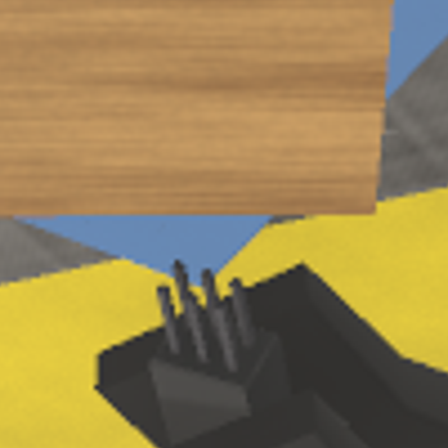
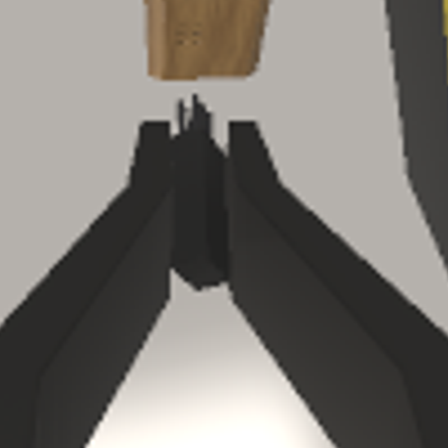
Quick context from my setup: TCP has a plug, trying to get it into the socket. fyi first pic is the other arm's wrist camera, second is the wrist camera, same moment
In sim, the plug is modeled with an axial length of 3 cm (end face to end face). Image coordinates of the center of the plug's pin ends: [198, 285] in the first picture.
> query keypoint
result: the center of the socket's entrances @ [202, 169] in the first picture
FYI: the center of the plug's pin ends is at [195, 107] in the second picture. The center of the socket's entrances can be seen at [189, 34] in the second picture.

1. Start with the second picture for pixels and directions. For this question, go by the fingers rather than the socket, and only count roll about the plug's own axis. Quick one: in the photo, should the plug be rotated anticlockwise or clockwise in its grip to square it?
It should be rotated clockwise in its grip.
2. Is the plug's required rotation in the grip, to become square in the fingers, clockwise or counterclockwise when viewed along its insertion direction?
Clockwise
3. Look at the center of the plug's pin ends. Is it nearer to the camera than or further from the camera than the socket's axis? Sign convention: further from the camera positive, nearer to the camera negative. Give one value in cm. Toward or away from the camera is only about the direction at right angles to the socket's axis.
0.01
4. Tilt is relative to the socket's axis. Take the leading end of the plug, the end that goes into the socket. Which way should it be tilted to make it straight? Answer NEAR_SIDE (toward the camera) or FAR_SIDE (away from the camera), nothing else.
NEAR_SIDE
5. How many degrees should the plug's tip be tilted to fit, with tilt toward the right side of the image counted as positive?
-2°
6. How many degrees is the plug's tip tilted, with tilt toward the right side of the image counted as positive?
2°
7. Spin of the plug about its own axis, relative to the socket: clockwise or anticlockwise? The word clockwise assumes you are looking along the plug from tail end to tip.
anticlockwise
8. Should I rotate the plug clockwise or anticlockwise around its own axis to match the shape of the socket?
clockwise
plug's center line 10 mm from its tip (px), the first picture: [219, 369]
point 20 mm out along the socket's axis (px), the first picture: [199, 341]
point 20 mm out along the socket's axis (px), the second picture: [197, 146]
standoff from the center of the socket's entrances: 1.32 cm
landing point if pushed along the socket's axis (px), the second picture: [189, 34]
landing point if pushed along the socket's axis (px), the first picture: [200, 168]
